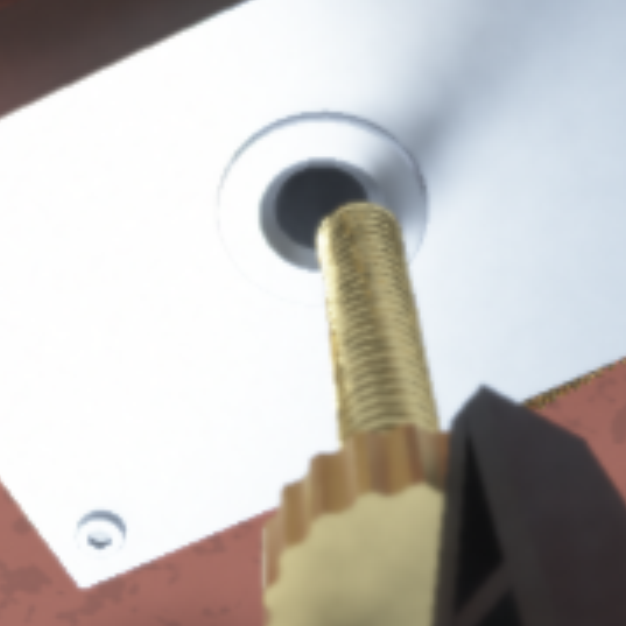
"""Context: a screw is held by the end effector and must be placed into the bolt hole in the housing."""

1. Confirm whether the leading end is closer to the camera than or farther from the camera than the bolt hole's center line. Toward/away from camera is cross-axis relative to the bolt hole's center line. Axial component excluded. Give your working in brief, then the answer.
Leading end at (361, 239), bolt hole at (322, 216)
Gap along the axis ≈ 0.3 mm
Pushed straight in, it lands at (361, 237)
Its miss has a component of 22.5 px farther from the camera
Scale that way ≈ 9.74 px/mm
Offset = 22.5 / 9.74 = 2.3 mm
Answer: Farther
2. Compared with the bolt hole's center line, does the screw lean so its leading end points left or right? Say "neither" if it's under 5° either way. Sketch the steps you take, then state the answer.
Leading end at (361, 239)
50 mm back along its center line: (408, 569)
If it were straight, that would be at (377, 591)
The difference has a component of 31.3 px right
At about 15.2 px/mm, that's 31.3 / 15.2 = 2.1 mm
Its back end leans asin(2.1 / 50) = 2° that way, so its leading end points left
Answer: neither
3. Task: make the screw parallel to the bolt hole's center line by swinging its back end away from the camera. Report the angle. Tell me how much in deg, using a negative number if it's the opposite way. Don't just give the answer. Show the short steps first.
If it were straight, the screw would be seen about 28° from end-on
It's seen about 26° from end-on
Its back end leans 28 - 26 = 2° closer to the camera, so its leading end points farther from the camera
Answer: 2
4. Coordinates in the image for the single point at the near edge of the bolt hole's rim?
(320, 172)
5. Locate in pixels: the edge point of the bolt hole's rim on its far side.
(323, 258)
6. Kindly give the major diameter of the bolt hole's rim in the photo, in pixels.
96
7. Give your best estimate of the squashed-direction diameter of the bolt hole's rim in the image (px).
85
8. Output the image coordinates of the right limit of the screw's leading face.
(402, 237)
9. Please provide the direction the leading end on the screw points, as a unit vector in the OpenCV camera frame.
[-0.09, -0.43, 0.90]
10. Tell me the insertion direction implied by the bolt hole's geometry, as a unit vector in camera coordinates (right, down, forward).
[-0.05, -0.46, 0.89]
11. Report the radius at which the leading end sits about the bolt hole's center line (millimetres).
4.2
